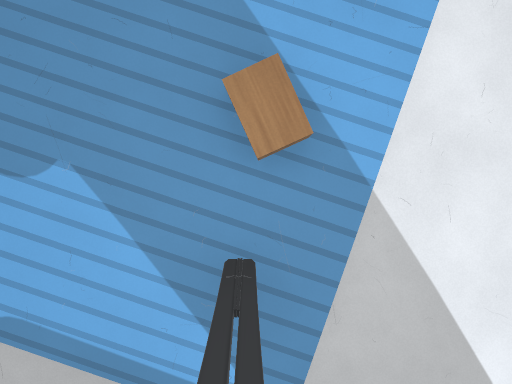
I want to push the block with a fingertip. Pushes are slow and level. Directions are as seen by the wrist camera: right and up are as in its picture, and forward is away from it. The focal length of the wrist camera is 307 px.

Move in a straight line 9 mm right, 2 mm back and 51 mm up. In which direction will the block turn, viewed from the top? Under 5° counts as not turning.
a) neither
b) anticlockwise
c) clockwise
a

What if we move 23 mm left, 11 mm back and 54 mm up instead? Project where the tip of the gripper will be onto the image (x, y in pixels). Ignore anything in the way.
(179, 133)

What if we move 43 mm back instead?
(232, 296)

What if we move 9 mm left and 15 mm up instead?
(219, 227)
